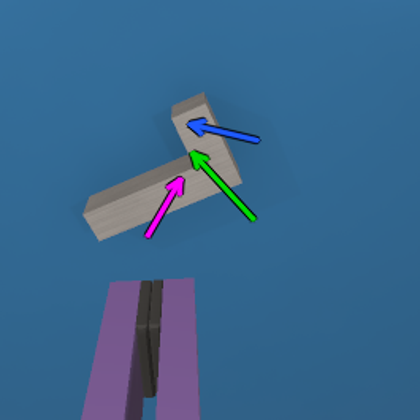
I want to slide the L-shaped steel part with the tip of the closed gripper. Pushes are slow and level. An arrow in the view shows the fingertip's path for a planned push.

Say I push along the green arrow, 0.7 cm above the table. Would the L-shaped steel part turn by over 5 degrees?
Yes
